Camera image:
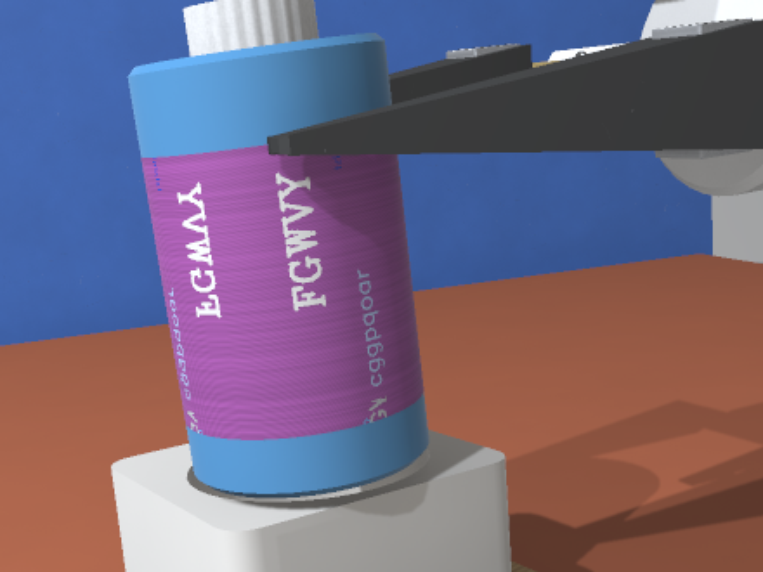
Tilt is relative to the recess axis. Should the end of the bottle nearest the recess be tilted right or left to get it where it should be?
left
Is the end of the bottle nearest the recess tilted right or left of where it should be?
right
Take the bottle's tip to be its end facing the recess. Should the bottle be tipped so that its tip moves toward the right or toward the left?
Its tip should move toward the left.
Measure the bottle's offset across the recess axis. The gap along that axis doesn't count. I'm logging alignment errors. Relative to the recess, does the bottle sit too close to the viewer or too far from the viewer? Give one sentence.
It sits too close to the viewer.
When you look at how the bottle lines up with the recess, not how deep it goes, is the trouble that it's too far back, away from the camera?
No
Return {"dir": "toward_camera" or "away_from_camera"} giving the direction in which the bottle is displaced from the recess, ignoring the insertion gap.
{"dir": "toward_camera"}
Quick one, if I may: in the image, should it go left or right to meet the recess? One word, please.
left
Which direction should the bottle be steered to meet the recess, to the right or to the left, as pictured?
It should be steered to the left.
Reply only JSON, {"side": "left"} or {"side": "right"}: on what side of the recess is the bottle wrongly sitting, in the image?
{"side": "right"}
